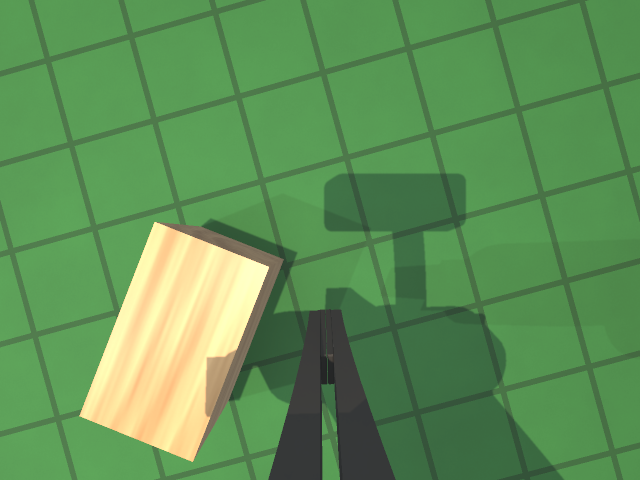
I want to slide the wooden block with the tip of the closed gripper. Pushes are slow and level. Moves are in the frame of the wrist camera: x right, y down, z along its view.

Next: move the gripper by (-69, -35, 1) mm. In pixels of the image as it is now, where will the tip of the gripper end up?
(174, 245)

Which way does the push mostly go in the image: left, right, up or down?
left

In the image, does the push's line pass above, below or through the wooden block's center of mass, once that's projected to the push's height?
Above it

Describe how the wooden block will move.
It slides, and turns counterclockwise by about 45° (seen from above).
